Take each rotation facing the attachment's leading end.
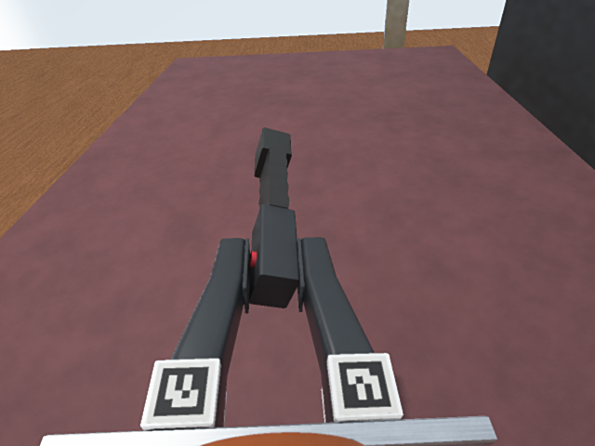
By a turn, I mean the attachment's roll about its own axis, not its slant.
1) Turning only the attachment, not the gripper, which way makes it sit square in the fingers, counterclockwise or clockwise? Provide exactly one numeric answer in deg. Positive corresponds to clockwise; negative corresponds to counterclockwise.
15

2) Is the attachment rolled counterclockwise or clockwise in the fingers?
counterclockwise
